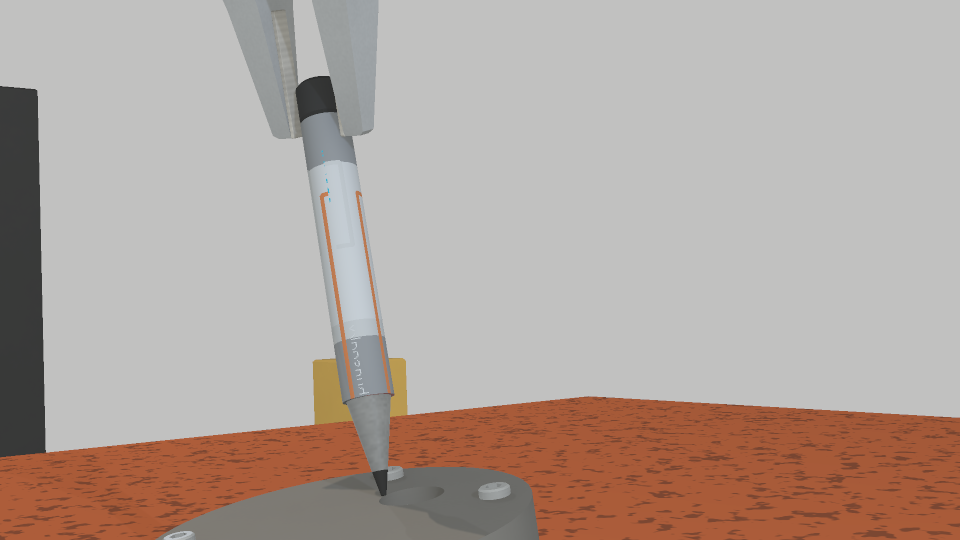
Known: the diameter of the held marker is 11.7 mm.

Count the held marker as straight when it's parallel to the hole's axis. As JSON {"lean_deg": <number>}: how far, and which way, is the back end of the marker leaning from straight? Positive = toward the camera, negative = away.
{"lean_deg": -17}
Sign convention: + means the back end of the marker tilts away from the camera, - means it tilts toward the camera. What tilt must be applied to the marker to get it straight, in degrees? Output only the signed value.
-17
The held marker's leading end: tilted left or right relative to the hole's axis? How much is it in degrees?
0 deg
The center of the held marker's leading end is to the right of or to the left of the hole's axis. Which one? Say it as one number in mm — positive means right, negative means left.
-6.0
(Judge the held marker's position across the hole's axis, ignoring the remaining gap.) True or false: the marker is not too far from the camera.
False
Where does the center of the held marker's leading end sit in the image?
(383, 495)
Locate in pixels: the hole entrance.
(411, 495)
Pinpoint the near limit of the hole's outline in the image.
(413, 503)
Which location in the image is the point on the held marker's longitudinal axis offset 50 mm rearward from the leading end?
(349, 277)
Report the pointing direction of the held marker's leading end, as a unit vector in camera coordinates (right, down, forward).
[0.18, 0.95, -0.25]
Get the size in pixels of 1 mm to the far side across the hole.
1.1
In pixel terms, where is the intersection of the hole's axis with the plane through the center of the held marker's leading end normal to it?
(411, 494)
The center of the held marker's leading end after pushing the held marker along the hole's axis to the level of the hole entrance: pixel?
(384, 497)
